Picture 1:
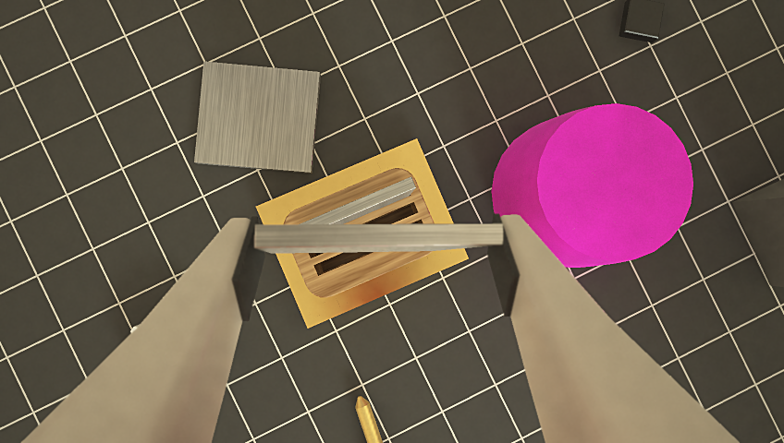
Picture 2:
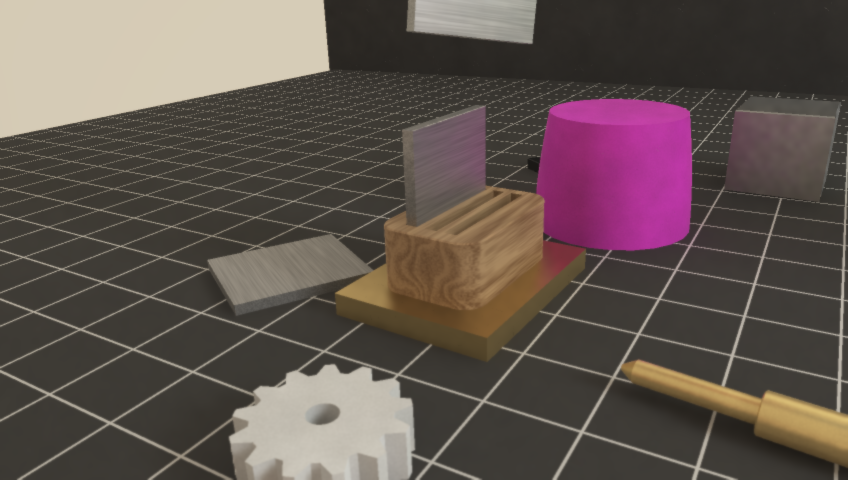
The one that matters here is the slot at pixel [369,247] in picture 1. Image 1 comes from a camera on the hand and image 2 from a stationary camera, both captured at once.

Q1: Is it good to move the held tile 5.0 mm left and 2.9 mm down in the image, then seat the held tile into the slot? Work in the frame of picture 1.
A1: Not yet. That move goes the wrong way. Tilt the held tile's rear end 9° left and 3° down in the image, pivoting on its leading end. Roll it 22° counterclockwise, as seen from its rear end. Move the held tile 5.0 mm right and 2.9 mm down in the image. Then push it straight in.
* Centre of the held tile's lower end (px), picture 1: [354, 245]
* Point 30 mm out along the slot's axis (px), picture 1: [369, 248]
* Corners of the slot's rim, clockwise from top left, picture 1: [313, 265], [421, 219], [425, 229], [318, 275]
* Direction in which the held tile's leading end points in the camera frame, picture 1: [-0.18, 0.08, 0.98]
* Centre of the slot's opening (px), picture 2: [486, 212]
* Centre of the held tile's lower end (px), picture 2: [472, 38]
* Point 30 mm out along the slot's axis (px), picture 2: [486, 150]
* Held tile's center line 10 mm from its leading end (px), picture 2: [474, 13]
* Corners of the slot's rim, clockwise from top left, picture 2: [443, 232], [511, 193], [522, 194], [456, 235]
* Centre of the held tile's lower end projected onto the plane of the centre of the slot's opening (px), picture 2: [473, 212]
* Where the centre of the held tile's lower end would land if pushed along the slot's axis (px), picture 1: [360, 242]

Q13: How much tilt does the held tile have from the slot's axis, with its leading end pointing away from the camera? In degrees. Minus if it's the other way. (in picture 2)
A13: -8
